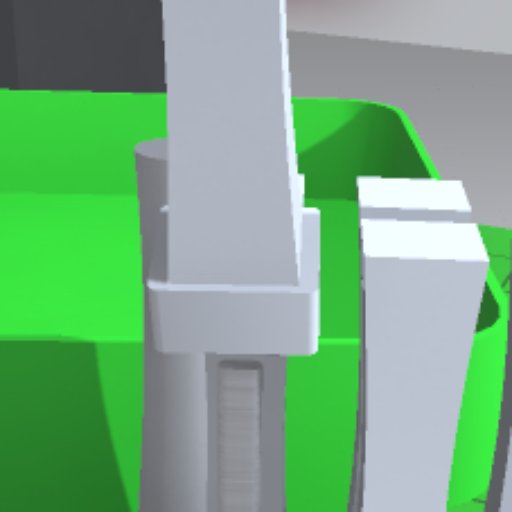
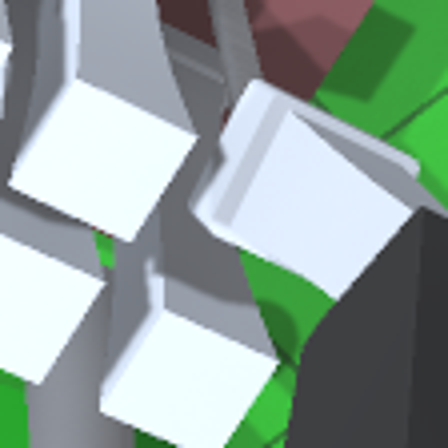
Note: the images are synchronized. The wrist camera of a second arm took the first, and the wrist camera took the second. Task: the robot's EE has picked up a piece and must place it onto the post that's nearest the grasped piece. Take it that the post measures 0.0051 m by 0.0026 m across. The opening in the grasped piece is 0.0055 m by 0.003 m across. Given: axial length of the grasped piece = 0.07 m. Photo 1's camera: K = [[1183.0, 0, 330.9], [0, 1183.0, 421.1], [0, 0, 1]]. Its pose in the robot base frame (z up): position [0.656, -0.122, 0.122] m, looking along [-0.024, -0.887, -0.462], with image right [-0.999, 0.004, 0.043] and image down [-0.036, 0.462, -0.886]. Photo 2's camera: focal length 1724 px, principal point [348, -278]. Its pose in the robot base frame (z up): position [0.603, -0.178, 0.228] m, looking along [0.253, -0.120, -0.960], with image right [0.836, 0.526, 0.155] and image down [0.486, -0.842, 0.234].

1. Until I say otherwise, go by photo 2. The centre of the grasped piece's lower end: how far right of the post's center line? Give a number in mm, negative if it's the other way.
2.4
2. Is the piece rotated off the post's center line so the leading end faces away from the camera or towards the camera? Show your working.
Leading end at [290, 176]
20 mm back along its center line: [357, 227]
If it were straight, that would be at [318, 286]
The difference has a component of 40.7 px towards the camera
At about 10.01 px/mm, that's 40.7 / 10.01 = 4.1 mm
Its tail end leans asin(4.1 / 20) = 12° that way, so its leading end points away from the camera
Answer: away
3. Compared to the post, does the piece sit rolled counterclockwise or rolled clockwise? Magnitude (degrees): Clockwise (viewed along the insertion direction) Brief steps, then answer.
Across its leading end, its midline runs from [256, 242] to [323, 110]
Matched to the post, that would run from [256, 242] to [323, 110]
So it's rolled about 0°
Answer: 0°
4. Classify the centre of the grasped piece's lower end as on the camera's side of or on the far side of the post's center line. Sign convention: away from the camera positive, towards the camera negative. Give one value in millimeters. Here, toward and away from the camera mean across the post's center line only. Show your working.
Photo 2: leading end at [290, 176], post at [263, 168]
Photo 1: leading end at [240, 310], post at [240, 364]
Let g be the gap along the axis, d the offset away from photo 2's camera, and s the offset to the right in photo 2
s ≈ 2.4 mm
In photo 2 it looks 1.4 mm out along the axis: 0.48 g + 0.88 d - 0.01 s = 1.4
In photo 1 it looks 5.7 mm out along the axis: 0.91 g + 0.32 d - 0.27 s = 5.7
Solving: g = 7.9 mm, d = -2.7 mm
Answer: -2.7
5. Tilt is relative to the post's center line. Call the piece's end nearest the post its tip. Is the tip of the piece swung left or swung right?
It's swung left.
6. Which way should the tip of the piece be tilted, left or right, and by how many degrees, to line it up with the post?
Right, 13 degrees
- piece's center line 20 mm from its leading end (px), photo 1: [232, 147]
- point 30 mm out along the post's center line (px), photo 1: [242, 93]
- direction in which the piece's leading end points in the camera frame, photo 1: [-0.02, 0.70, 0.71]
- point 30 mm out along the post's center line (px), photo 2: [300, 334]
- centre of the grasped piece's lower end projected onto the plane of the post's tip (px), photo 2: [280, 138]
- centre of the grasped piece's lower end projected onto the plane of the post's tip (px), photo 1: [239, 378]
